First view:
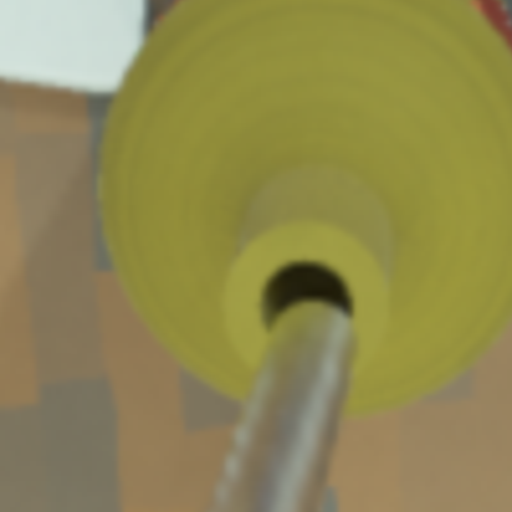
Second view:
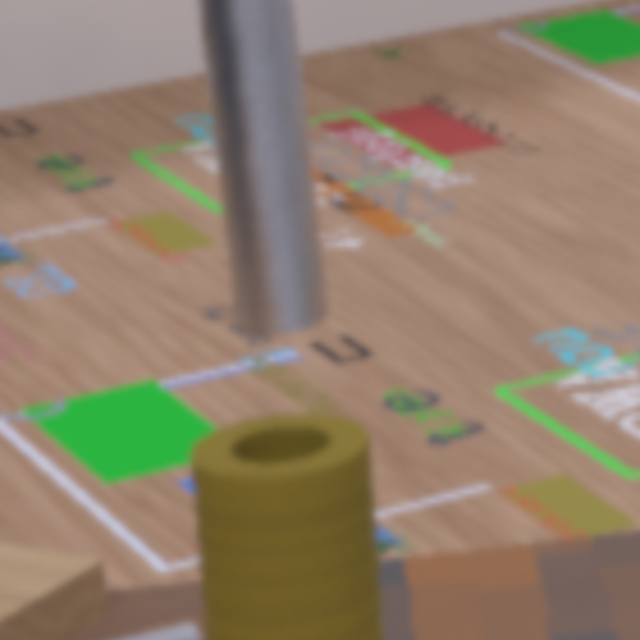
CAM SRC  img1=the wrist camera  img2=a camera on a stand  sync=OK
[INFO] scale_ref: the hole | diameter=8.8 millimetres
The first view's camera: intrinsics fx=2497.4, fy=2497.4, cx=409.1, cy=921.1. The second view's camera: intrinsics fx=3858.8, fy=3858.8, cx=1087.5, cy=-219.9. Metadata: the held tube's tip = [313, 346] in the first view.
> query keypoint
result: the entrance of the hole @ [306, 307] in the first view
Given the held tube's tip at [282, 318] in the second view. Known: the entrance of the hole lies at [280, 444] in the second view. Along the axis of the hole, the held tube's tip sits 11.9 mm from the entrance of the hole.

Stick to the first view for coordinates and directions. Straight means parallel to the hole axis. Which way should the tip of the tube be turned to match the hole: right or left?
Left
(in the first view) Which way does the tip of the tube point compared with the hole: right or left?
Right
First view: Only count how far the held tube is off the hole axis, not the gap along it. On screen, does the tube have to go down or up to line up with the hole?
Up
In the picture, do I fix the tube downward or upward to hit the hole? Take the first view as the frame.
Fix it upward in the picture.
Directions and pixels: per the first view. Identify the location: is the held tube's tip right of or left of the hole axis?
Right
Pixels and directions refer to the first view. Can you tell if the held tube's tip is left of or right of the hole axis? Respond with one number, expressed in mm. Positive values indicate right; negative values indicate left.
1.1
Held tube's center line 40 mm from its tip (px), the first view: [275, 474]
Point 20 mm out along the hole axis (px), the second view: [264, 228]
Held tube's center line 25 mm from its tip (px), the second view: [250, 44]
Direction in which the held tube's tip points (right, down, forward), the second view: [0.07, 0.97, 0.21]
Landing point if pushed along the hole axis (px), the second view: [292, 447]
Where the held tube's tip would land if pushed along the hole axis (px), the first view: [317, 317]
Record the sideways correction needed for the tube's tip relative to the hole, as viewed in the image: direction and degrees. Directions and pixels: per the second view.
Left, 2°
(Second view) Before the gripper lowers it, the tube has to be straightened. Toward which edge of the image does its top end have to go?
Right
